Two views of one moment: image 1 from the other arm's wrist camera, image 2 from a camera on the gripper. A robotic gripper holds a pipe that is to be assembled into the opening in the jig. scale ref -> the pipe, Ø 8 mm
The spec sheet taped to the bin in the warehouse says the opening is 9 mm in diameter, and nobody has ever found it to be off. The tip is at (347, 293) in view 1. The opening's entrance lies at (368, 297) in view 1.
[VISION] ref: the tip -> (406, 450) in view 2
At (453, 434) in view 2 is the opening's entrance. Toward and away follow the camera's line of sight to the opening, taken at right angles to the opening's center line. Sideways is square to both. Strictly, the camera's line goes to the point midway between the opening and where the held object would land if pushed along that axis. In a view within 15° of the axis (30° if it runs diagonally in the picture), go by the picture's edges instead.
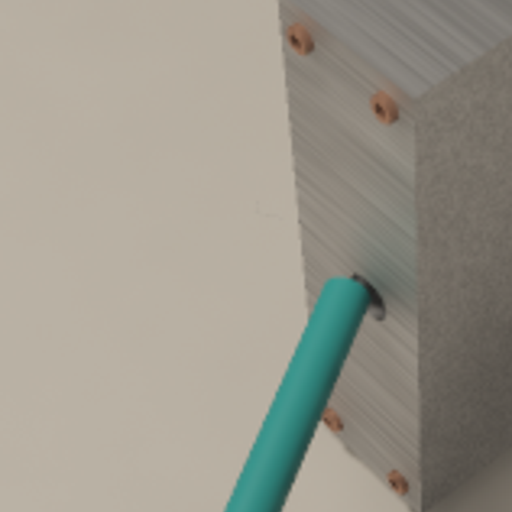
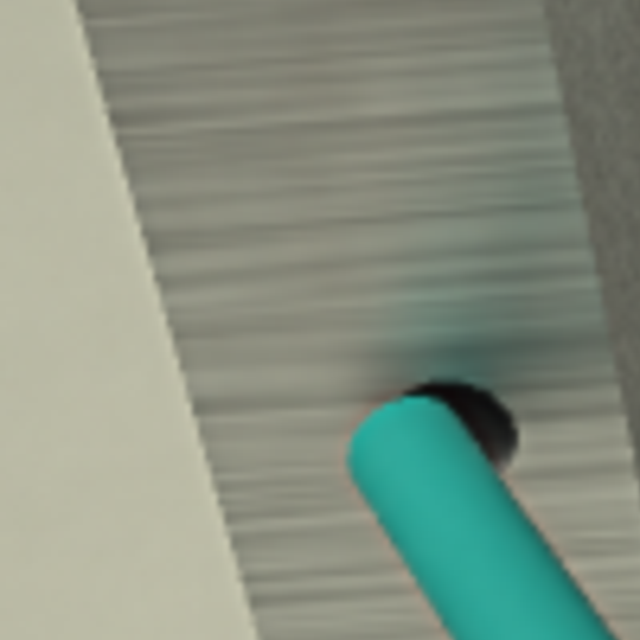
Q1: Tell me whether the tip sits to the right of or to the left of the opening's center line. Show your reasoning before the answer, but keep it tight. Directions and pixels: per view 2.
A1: Tip at (406, 450), opening at (453, 434)
Gap along the axis ≈ 2.2 mm
Pushed straight in, it lands at (413, 432)
Its miss has a component of 37.9 px to the left
Scale that way ≈ 14.73 px/mm
Offset = 37.9 / 14.73 = 2.6 mm
So: left
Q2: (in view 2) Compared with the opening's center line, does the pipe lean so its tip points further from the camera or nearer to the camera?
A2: further
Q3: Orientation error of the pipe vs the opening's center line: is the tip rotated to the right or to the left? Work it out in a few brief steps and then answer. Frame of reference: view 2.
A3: Tip at (406, 450)
20 mm back along its center line: (501, 592)
If it were straight, that would be at (329, 634)
The difference has a component of 144.2 px to the right
At about 16.33 px/mm, that's 144.2 / 16.33 = 8.8 mm
Its rear end leans asin(8.8 / 20) = 26° that way, so its tip points to the left
So: left
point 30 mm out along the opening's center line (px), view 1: (223, 399)
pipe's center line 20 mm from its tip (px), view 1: (306, 388)
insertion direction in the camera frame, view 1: [0.75, -0.54, 0.38]
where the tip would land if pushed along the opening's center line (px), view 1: (357, 286)
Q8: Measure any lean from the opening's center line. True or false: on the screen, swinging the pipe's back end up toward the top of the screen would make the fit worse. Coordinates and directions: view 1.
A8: False
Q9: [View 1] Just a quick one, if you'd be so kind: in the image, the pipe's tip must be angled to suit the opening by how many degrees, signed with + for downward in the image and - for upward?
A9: +25°
